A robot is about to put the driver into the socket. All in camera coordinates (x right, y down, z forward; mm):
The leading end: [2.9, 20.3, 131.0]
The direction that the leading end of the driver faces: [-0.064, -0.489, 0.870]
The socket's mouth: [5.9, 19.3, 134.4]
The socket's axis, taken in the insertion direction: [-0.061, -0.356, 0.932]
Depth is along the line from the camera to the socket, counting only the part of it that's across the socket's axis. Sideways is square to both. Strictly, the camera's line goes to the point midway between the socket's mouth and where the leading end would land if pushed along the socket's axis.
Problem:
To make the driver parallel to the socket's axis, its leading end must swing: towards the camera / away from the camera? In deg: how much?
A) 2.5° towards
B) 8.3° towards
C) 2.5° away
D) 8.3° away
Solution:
D

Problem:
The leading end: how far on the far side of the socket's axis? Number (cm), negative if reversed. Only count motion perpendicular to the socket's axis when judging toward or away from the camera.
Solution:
-0.09

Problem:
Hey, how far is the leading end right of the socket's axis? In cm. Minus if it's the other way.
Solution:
-0.31
